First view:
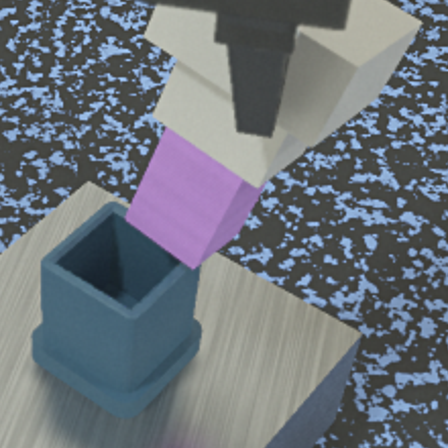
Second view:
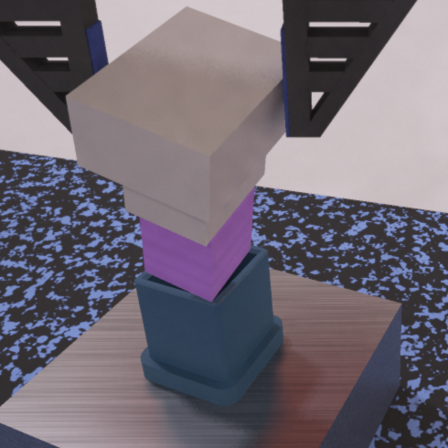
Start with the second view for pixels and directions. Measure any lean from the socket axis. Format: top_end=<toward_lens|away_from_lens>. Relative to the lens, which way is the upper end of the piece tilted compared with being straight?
top_end=toward_lens

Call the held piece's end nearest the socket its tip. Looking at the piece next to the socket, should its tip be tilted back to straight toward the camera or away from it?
Its tip should be tilted back toward the camera.

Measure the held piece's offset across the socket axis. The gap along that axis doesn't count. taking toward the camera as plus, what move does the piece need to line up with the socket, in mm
-9.8 mm

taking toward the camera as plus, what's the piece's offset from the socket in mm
+9.8 mm

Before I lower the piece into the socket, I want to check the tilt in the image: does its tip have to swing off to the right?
Yes

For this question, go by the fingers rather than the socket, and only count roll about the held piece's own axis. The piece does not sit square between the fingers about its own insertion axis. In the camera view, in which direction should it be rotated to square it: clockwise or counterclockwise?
Counterclockwise

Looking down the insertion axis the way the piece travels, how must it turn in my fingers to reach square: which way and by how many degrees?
Counterclockwise, 23 degrees
